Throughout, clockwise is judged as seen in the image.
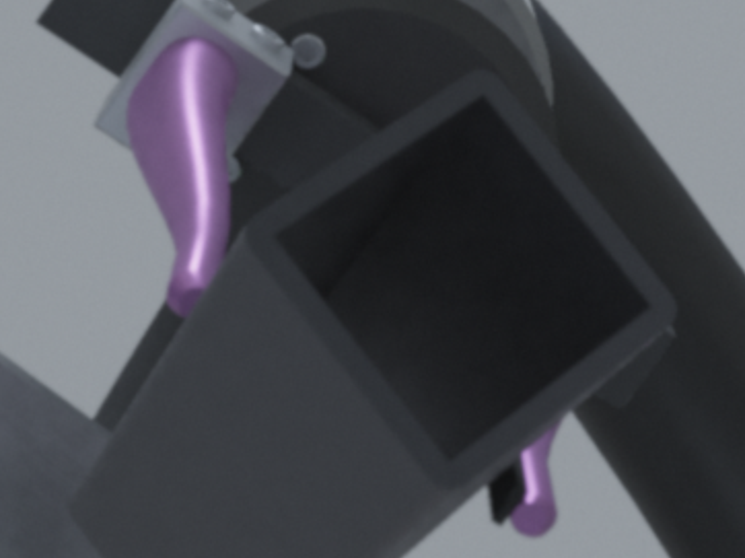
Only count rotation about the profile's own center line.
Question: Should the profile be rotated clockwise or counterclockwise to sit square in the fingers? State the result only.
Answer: counterclockwise
